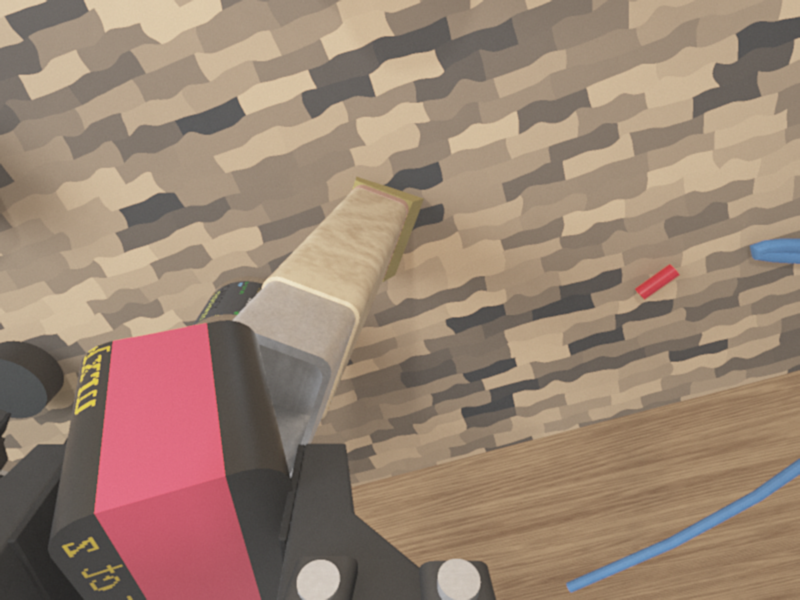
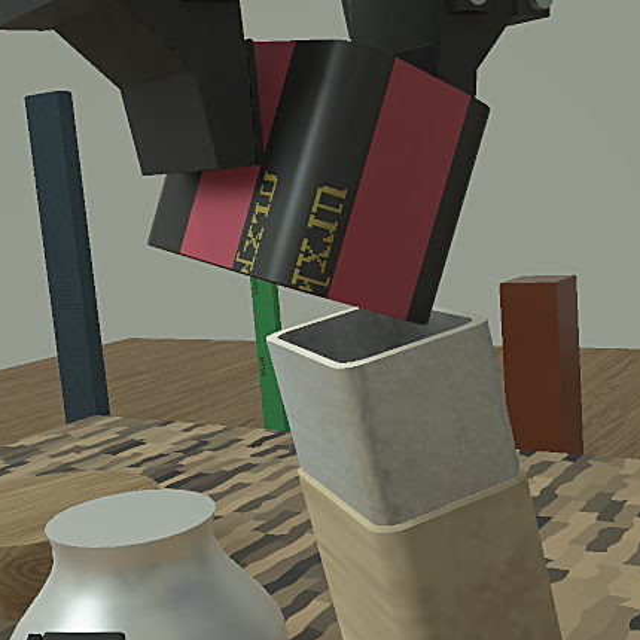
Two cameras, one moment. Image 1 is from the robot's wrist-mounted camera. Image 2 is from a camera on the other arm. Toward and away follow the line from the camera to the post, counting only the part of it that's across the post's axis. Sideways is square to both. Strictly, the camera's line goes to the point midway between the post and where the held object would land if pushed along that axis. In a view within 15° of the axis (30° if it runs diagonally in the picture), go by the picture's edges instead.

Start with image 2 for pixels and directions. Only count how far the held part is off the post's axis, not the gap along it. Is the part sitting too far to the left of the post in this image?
Yes
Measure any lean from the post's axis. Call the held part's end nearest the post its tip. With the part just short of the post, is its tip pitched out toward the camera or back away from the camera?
Out toward the camera
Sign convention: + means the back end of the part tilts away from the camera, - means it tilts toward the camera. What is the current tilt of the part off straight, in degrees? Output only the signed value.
+9
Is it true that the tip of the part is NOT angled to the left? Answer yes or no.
no
